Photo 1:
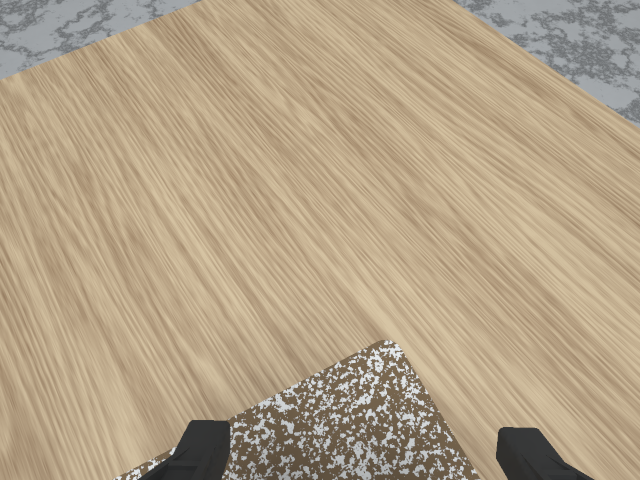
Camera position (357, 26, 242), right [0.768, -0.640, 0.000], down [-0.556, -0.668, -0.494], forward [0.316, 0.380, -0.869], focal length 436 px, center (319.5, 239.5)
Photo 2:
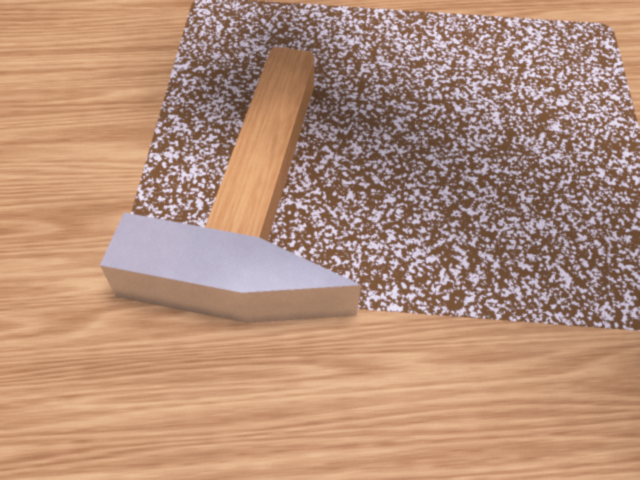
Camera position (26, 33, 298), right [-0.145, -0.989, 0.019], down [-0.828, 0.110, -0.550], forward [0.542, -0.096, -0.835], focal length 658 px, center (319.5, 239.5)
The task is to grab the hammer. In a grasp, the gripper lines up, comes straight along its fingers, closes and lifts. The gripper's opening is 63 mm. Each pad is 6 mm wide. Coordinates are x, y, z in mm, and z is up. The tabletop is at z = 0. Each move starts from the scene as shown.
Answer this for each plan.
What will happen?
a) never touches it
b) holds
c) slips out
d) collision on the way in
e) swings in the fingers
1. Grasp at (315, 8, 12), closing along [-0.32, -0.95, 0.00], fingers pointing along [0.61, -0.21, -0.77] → e
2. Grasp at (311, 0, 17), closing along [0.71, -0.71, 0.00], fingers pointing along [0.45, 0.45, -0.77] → d
